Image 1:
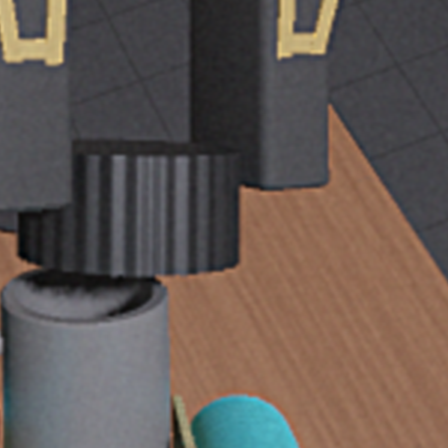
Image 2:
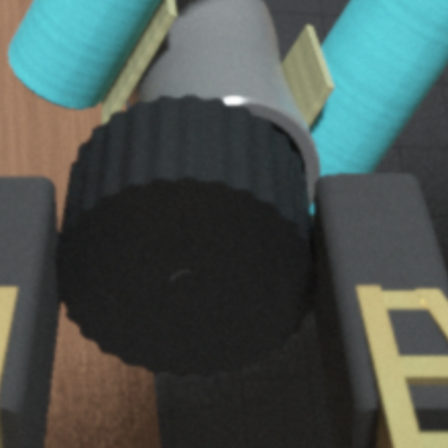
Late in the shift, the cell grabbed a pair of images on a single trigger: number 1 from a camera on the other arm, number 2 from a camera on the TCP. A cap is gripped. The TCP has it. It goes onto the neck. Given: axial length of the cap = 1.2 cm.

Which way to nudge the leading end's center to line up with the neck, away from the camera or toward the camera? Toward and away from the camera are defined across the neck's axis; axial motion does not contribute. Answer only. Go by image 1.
toward
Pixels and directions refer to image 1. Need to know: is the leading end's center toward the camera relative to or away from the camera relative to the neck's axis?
away
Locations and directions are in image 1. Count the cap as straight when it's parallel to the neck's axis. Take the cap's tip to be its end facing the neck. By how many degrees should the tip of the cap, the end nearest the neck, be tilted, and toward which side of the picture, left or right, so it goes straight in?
2° to the right
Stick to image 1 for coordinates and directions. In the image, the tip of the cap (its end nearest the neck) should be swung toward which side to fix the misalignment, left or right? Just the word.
right
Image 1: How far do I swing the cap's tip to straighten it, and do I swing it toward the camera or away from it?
12°, away from the camera
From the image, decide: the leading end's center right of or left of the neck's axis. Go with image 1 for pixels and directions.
right
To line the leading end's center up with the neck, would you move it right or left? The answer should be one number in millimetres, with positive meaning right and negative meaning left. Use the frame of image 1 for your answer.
-4.7
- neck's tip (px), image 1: [84, 290]
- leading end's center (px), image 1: [127, 258]
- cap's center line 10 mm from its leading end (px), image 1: [128, 164]
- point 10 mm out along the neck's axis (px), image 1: [82, 200]
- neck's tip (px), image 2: [235, 179]
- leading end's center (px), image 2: [187, 193]
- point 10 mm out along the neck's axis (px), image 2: [252, 234]
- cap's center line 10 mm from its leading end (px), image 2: [185, 266]
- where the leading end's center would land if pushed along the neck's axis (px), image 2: [184, 178]
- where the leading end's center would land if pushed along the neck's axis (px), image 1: [128, 282]
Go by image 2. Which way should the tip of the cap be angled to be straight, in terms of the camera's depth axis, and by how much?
Away from the camera, 8°
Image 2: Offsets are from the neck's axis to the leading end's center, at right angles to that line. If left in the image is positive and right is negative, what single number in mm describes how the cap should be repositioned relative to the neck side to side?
-5.1 mm
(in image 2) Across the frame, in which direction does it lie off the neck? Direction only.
left
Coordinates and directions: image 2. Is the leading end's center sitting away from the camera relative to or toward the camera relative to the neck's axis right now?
toward
